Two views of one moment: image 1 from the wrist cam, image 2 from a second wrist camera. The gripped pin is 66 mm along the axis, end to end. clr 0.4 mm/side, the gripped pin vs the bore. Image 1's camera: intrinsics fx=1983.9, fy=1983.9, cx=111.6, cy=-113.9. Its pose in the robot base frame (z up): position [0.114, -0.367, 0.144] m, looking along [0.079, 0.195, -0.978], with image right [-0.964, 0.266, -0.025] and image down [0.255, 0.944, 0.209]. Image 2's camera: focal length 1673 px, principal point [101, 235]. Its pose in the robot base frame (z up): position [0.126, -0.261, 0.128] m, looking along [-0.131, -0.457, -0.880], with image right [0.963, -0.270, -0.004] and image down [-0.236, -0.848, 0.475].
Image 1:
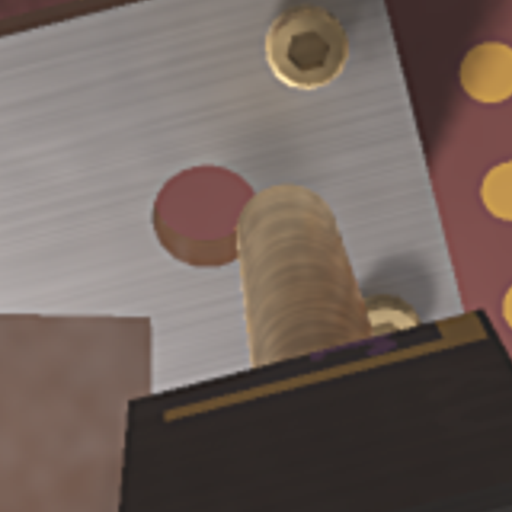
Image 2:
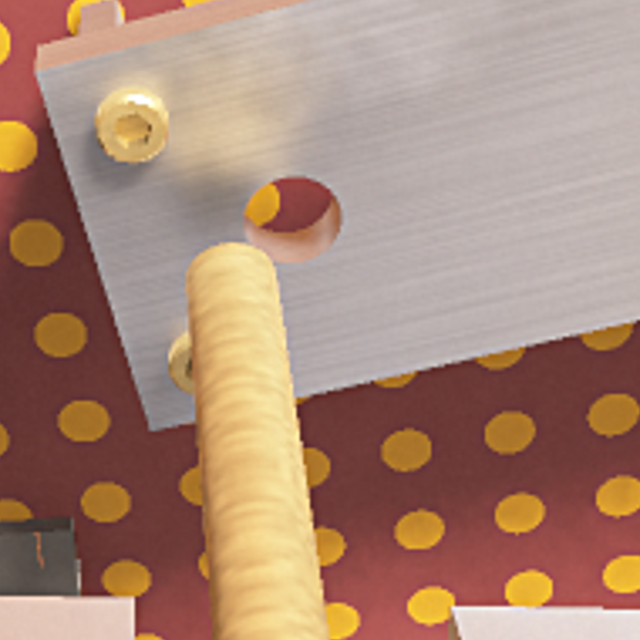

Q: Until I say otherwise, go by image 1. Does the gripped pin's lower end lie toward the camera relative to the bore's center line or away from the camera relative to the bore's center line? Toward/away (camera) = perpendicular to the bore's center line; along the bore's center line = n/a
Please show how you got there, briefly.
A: Image 1: tip at [287, 234], bore at [206, 216]
Image 2: tip at [230, 279], bore at [292, 220]
Let g be the gap along the axis, d the offset away from image 1's camera, and s the offset to the right in image 1
s ≈ 5.0 mm
In image 1 it looks 1.3 mm out along the axis: 0.37 g + 0.93 d - 0.05 s = 1.3
In image 2 it looks 3.1 mm out along the axis: 0.48 g - 0.87 d - 0.1 s = 3.1
Solving: g = 6.1 mm, d = -0.8 mm
=> Toward
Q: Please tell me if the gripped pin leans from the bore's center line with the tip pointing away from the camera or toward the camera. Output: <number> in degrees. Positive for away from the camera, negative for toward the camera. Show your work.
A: If it were straight, the gripped pin would be seen about 22° from end-on
It's seen about 14° from end-on
Its back end leans 22 - 14 = 8° toward the camera, so its tip points away from the camera
=> 8
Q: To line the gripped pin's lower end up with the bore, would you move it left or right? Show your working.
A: Tip at [287, 234], bore at [206, 216]
Gap along the axis ≈ 6.2 mm
Pushed straight in, it lands at [281, 198]
Its miss has a component of 76.2 px right
Scale that way ≈ 15.25 px/mm
Offset = 76.2 / 15.25 = 5.0 mm
=> Left
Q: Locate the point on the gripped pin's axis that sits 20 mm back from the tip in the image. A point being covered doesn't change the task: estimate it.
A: [307, 324]
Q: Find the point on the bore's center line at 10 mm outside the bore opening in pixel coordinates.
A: [210, 277]
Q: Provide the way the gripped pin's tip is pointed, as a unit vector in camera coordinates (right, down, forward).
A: [0.04, -0.06, 1.00]
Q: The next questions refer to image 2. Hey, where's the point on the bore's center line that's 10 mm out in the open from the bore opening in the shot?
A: [307, 289]
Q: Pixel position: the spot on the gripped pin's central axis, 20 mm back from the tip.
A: [253, 485]
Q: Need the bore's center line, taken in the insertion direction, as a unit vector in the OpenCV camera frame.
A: [0.00, -0.48, 0.88]
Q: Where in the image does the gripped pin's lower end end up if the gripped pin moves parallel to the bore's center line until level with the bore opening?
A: [225, 236]
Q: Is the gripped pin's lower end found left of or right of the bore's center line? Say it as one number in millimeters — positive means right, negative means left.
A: -5.0
